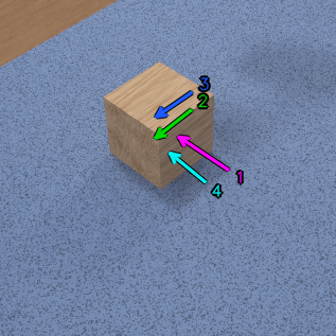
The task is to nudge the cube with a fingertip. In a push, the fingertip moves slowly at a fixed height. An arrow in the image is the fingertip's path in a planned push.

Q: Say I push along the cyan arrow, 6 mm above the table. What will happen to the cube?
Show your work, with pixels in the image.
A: The push goes from [205, 181] to [170, 153].
In the image, it goes mostly left.
The center of mass is at [160, 124]. Projected to the push's height, it's at [161, 146].
The push's line passes through the center of mass.
Pushing left, through the center of mass, slides it with almost no turn.
Answer: It slides along with almost no turn.
